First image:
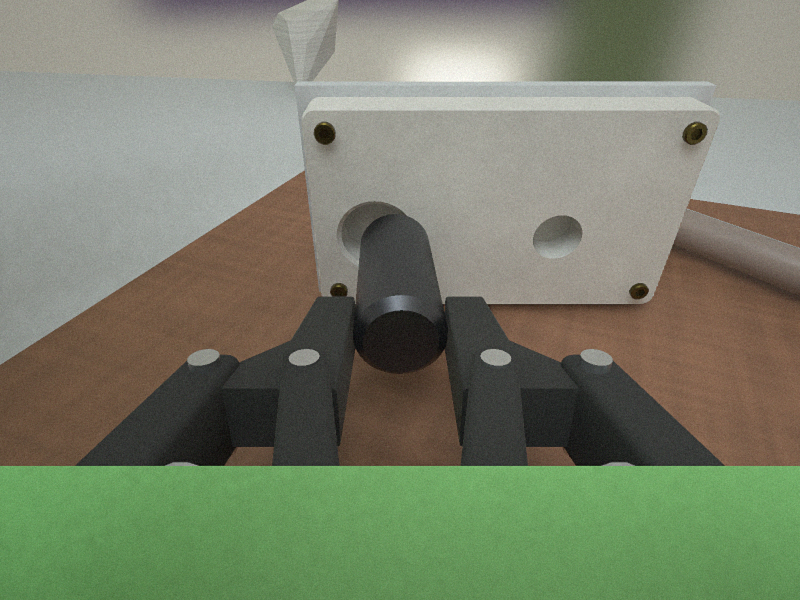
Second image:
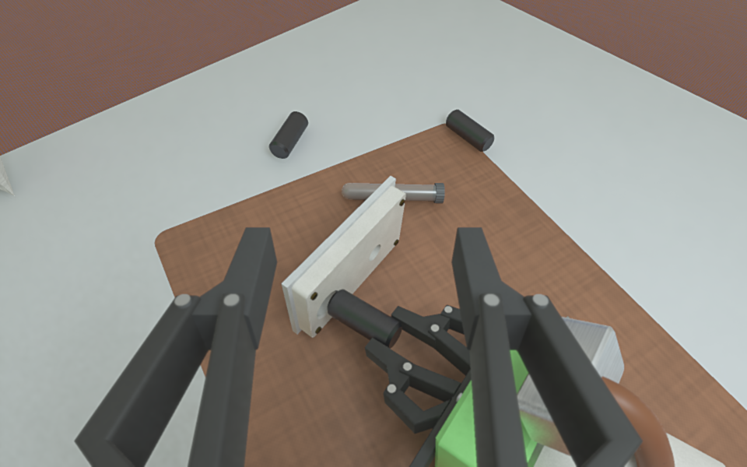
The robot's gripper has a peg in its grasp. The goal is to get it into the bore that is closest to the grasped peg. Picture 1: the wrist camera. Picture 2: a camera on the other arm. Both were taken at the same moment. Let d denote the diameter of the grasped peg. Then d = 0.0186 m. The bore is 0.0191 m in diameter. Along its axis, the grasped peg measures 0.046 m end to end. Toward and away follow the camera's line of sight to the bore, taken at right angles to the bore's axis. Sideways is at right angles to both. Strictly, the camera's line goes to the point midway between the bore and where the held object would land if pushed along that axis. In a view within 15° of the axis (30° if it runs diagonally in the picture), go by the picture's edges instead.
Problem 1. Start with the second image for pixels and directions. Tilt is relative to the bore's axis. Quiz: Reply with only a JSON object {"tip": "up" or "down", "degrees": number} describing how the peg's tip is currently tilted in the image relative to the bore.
{"tip": "down", "degrees": 4}
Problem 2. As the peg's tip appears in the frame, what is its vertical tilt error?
Tip tilted down
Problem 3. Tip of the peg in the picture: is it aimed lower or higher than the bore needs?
lower
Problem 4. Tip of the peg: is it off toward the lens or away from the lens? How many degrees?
Away from the lens, 4°
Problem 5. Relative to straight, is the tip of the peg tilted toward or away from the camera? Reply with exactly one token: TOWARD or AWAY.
AWAY
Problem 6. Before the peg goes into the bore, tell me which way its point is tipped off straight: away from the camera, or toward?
Away
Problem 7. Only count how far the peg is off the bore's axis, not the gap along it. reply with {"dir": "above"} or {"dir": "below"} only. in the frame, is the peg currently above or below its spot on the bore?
{"dir": "above"}
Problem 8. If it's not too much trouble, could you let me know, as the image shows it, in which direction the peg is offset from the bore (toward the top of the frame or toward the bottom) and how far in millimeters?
Toward the top of the frame, 4.3 mm
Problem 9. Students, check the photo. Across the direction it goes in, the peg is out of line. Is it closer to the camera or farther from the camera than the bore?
Farther
